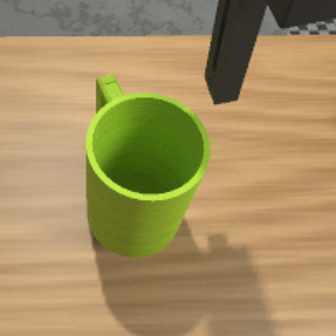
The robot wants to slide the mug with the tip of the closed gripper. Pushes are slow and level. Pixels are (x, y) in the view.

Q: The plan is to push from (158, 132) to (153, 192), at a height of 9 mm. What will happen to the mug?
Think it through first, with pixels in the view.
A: In the view, it goes mostly down.
The center of mass is at (134, 177). Projected to the push's height, it's at (130, 199).
The push's line passes right of the center of mass.
Pushing down, right of the center of mass, turns it clockwise.
Answer: It slides, and turns clockwise by about 20° (seen from above).
